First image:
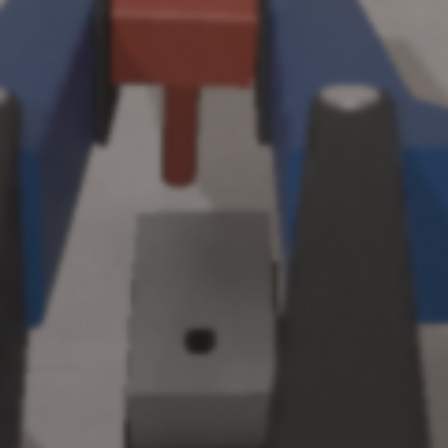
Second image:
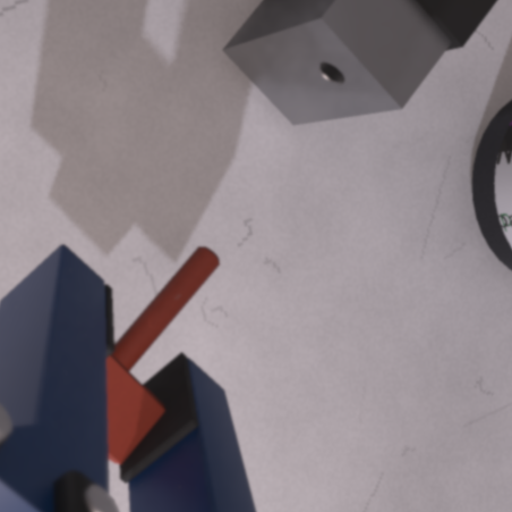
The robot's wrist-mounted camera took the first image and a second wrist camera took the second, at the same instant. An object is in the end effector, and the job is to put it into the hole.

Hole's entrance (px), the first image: (199, 339)
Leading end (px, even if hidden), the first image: (178, 178)
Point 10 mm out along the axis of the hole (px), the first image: (198, 301)
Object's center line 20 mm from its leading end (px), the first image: (182, 71)
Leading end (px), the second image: (211, 253)
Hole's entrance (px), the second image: (331, 73)
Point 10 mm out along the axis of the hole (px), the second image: (299, 114)
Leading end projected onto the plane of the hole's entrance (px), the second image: (343, 80)
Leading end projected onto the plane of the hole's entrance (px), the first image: (185, 348)
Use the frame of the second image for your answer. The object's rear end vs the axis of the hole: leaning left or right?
Left
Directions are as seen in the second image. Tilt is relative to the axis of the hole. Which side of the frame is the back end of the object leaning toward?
Left
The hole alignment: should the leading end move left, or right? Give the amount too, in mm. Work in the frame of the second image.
2.6 mm left
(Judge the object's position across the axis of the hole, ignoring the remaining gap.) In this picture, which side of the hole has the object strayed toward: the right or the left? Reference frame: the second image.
It has strayed toward the right.
